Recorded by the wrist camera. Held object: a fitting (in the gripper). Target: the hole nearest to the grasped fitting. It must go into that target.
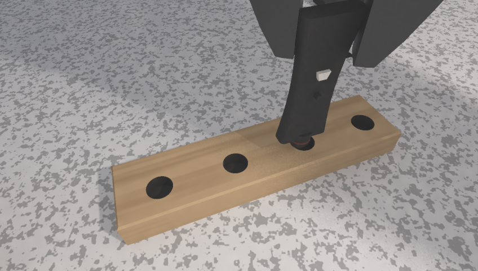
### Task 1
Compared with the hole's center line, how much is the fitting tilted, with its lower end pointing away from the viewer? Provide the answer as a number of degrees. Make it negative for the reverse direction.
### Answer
1

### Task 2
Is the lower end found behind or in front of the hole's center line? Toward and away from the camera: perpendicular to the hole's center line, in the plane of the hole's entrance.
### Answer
In front

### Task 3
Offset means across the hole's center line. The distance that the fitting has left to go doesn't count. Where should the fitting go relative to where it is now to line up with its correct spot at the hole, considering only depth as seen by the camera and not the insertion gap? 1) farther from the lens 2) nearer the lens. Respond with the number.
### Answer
1

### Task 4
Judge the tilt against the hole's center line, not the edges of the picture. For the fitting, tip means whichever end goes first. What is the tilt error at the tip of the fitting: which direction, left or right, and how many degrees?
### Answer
Left, 3°

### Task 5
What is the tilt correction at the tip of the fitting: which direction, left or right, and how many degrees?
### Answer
Right, 3°

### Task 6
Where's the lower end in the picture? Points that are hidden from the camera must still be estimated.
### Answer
(297, 142)

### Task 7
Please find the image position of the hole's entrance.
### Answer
(302, 141)

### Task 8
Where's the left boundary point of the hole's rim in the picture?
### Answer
(290, 139)

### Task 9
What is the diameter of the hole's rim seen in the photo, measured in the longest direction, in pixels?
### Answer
24

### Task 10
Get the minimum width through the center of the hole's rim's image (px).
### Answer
17

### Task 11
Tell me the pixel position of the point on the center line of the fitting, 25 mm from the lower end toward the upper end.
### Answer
(308, 102)

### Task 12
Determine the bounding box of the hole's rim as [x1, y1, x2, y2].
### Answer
[290, 133, 314, 150]

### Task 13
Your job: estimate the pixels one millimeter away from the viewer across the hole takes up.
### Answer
1.5

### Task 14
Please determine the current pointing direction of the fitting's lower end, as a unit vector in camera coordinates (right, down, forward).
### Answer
[-0.02, 0.66, 0.75]

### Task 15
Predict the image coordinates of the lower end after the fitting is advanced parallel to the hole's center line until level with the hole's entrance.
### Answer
(296, 146)
